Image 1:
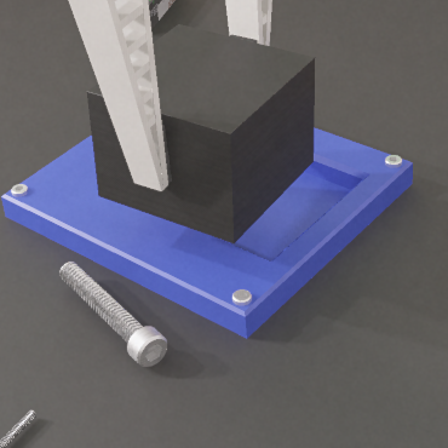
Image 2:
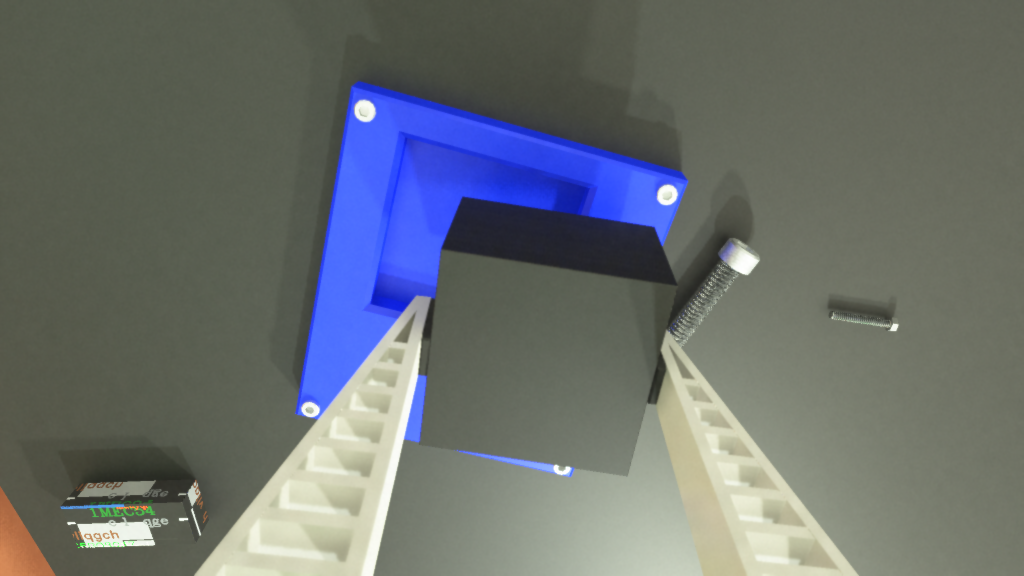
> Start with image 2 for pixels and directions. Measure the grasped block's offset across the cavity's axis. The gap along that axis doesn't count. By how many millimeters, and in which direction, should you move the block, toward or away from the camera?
7.5 mm toward the camera
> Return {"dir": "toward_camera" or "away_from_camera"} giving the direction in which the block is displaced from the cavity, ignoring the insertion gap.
{"dir": "away_from_camera"}
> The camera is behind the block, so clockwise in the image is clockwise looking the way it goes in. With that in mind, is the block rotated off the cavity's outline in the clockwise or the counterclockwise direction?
It's rotated off in the counterclockwise direction.
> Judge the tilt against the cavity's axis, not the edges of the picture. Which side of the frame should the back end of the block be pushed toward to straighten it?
Right
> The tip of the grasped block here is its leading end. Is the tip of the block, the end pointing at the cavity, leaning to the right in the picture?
Yes
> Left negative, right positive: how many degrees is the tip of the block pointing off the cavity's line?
2°
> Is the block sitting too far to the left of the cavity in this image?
No
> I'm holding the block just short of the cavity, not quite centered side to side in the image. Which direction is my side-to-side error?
Rightward.
